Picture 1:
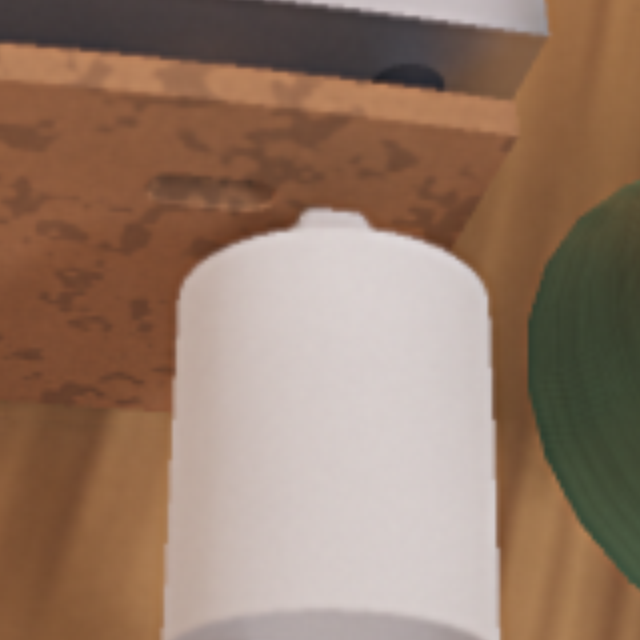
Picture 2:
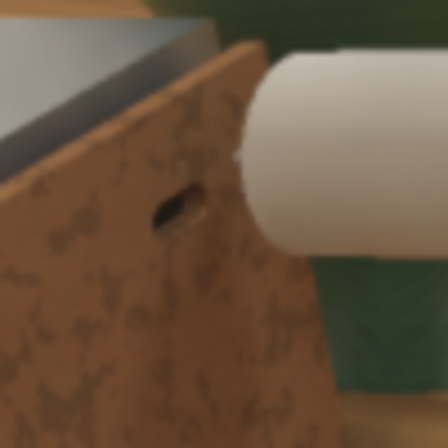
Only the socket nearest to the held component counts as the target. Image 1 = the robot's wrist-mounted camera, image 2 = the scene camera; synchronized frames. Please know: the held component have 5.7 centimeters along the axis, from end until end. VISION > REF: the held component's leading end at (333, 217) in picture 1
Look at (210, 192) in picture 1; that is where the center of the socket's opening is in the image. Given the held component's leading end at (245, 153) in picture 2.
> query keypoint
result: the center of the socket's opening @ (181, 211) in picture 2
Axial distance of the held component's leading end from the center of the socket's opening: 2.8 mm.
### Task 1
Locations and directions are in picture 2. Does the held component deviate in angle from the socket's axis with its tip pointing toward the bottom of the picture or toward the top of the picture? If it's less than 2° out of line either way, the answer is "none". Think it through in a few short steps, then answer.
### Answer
Tip at (245, 153)
20 mm back along its center line: (421, 154)
If it were straight, that would be at (425, 154)
The difference has a component of 0.2 px toward the bottom of the picture
At about 10.45 px/mm, that's 0.2 / 10.45 = 0.0 mm
Its back end leans asin(0.0 / 20) = 0° that way
Final answer: none
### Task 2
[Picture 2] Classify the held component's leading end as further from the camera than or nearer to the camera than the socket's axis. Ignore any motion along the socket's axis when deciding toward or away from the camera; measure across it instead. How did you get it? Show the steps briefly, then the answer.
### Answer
Picture 2: tip at (245, 153), socket at (181, 211)
Picture 1: tip at (333, 217), socket at (210, 192)
Let g be the gap along the axis, d the offset away from picture 2's camera, and s the offset downward in picture 2
s ≈ -5.7 mm
In picture 2 it looks 5.7 mm out along the axis: 0.81 g + 0.58 d + 0.01 s = 5.7
In picture 1 it looks 8.1 mm across the axis (right is positive): 0.84 d - 0.54 s = 8.1
Solving: g = 2.8 mm, d = 6.0 mm
Final answer: Further
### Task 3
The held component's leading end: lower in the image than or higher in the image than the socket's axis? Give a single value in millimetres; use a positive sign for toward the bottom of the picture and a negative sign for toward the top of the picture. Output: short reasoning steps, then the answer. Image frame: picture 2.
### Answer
Tip at (245, 153), socket at (181, 211)
Gap along the axis ≈ 2.8 mm
Pushed straight in, it lands at (220, 153)
Its miss has a component of 58.7 px toward the top of the picture
Scale that way ≈ 10.32 px/mm
Offset = 58.7 / 10.32 = 5.7 mm
Final answer: -5.7
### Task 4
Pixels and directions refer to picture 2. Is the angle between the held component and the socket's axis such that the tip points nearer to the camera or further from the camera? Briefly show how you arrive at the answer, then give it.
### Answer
If it were straight, the held component would be seen about 55° from end-on
It's seen about 53° from end-on
Its back end leans 55 - 53 = 2° nearer to the camera, so its tip points further from the camera
Final answer: Further
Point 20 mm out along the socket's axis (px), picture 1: (209, 466)
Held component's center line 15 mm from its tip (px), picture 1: (332, 422)
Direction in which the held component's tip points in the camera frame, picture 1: [0.04, -0.93, 0.38]
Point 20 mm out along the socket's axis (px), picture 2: (363, 213)
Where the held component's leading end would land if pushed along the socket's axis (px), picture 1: (332, 181)
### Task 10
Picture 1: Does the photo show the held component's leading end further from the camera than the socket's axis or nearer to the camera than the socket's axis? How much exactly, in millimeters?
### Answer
1.2 mm nearer
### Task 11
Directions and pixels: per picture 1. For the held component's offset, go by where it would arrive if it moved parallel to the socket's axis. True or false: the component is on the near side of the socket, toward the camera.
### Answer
True
